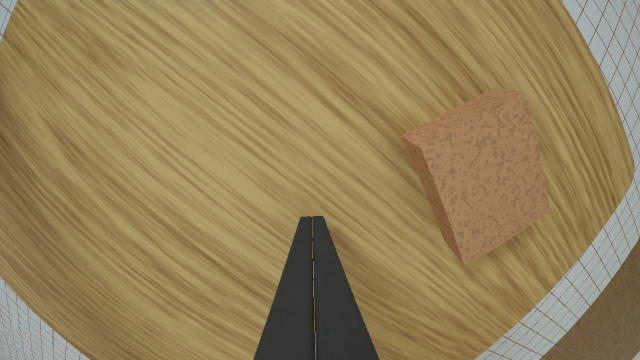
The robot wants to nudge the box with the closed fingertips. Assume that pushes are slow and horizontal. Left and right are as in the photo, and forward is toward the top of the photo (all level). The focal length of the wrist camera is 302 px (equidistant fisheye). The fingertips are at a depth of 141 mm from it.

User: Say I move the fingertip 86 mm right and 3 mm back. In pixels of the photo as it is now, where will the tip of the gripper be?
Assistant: [476, 225]

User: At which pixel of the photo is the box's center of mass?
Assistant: [483, 175]

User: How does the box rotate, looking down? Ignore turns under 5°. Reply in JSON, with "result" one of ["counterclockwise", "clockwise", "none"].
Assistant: {"result": "counterclockwise"}
